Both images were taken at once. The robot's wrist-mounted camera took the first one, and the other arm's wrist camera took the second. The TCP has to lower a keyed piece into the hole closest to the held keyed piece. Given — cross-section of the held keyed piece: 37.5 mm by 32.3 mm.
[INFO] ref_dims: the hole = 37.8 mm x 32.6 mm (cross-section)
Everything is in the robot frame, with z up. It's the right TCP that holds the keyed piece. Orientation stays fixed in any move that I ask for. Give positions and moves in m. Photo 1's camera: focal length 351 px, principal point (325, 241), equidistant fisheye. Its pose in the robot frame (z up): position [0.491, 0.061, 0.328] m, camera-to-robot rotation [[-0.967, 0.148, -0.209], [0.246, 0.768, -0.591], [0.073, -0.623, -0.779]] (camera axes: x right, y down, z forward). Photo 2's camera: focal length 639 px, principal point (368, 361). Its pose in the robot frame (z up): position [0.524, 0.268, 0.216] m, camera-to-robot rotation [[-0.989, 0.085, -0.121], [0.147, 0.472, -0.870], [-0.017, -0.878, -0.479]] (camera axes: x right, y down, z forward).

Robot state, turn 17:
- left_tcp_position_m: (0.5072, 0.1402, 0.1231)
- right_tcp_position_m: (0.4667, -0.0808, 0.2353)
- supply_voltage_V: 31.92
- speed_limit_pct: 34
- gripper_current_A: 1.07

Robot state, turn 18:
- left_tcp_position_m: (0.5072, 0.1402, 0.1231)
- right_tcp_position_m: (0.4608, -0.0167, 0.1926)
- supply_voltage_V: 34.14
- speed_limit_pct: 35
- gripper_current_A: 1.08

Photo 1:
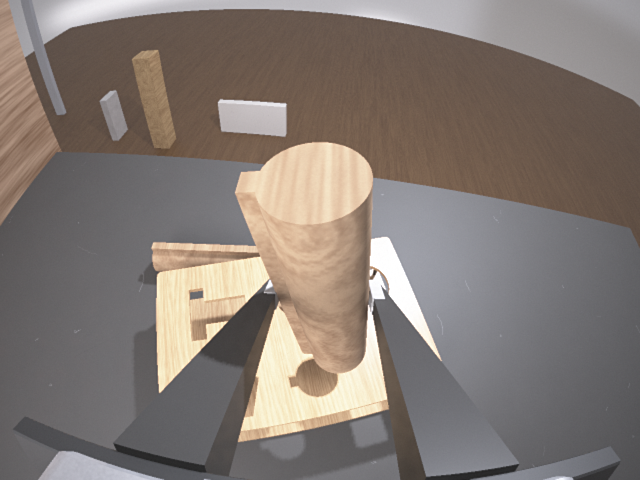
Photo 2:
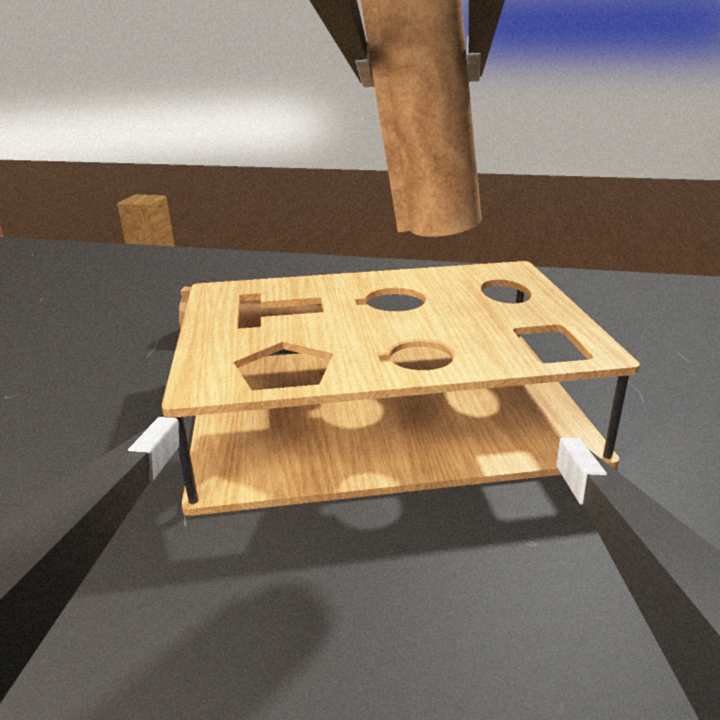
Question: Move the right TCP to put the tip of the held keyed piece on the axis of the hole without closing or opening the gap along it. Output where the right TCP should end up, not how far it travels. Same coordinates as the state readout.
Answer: (0.4693, -0.0211, 0.1926)
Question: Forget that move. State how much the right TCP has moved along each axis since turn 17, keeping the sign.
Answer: (-0.0059, 0.0641, -0.0427)
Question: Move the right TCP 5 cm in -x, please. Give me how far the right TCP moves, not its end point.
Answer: (-0.0500, 0.0000, 0.0000)
